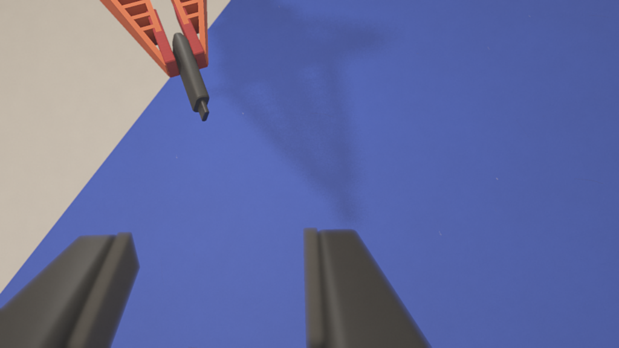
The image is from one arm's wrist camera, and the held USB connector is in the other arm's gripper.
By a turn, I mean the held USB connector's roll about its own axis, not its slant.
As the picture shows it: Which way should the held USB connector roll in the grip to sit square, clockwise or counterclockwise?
Counterclockwise
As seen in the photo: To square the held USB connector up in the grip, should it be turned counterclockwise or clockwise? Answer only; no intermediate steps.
Counterclockwise
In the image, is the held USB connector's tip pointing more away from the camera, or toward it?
Toward
